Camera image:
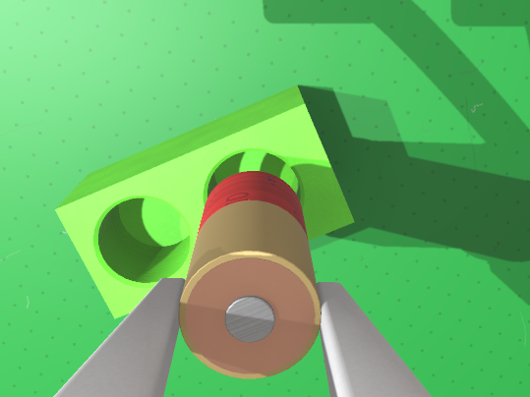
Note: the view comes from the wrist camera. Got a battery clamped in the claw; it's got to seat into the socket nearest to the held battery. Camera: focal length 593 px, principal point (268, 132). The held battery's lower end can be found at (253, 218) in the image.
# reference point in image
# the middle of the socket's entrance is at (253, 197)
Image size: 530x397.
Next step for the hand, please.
It's lined up and straight, so guide it straight in.

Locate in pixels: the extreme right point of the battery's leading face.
(302, 219)

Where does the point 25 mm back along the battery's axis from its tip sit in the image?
(252, 250)

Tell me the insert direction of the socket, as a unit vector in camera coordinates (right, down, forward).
[-0.01, -0.23, 0.97]

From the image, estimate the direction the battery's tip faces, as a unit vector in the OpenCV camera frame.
[-0.01, -0.23, 0.97]

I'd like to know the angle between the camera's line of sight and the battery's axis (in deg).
22

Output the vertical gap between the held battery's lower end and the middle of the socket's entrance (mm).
21.2

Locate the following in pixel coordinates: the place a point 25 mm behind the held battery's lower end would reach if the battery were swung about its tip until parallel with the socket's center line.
(252, 250)

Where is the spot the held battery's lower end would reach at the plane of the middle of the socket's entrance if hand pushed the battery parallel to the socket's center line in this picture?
(253, 196)

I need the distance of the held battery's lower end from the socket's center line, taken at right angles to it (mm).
0.3
